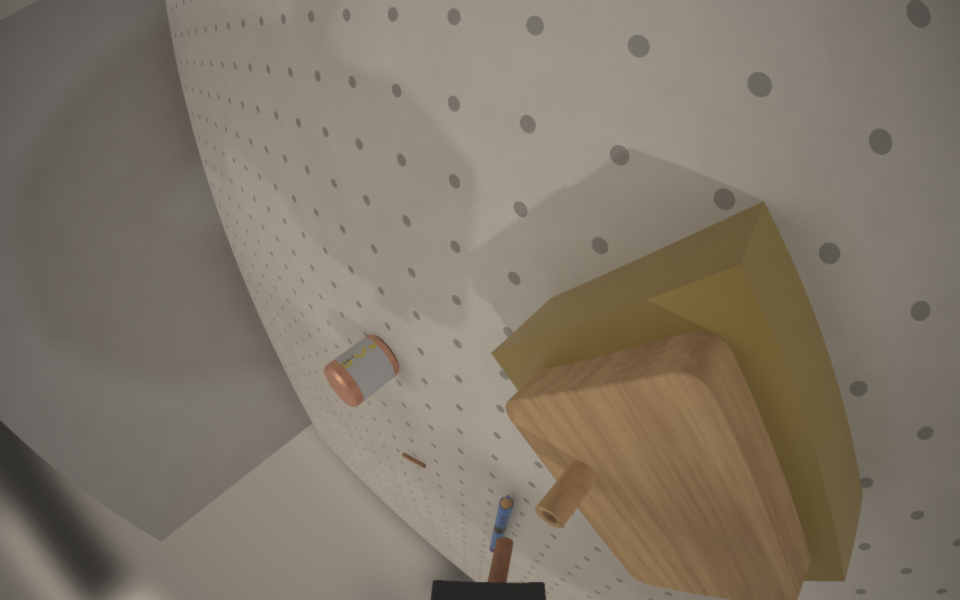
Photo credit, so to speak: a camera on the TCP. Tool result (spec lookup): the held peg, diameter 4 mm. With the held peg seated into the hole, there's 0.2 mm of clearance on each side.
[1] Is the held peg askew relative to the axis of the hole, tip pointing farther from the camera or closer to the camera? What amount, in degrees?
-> farther, 19°
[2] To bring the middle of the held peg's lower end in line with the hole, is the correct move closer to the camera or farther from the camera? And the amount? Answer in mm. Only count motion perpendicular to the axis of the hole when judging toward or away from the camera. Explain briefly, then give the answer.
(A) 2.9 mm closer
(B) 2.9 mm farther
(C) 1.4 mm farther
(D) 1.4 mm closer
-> Tip at [504, 541], hole at [548, 517]
Gap along the axis ≈ 10.8 mm
Pushed straight in, it lands at [533, 508]
Its miss has a component of 2.0 px farther from the camera
Scale that way ≈ 1.41 px/mm
Offset = 2.0 / 1.41 = 1.4 mm
So: D
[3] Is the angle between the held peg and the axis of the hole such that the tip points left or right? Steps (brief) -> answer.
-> Tip at [504, 541]
10 mm back along its center line: [497, 578]
If it were straight, that would be at [476, 572]
The difference has a component of 19.7 px right
At about 4.48 px/mm, that's 19.7 / 4.48 = 4.4 mm
Its back end leans asin(4.4 / 10) = 26° that way, so its tip points left
So: left
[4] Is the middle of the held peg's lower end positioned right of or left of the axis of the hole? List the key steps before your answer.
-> Tip at [504, 541], hole at [548, 517]
Gap along the axis ≈ 10.8 mm
Pushed straight in, it lands at [533, 508]
Its miss has a component of 17.7 px left
Scale that way ≈ 4.13 px/mm
Offset = 17.7 / 4.13 = 4.3 mm
So: left
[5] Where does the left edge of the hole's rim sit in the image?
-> [541, 511]
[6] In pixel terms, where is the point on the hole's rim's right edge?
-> [556, 522]
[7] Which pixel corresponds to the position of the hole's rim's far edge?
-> [546, 519]
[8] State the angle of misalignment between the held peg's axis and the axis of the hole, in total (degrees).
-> 32°
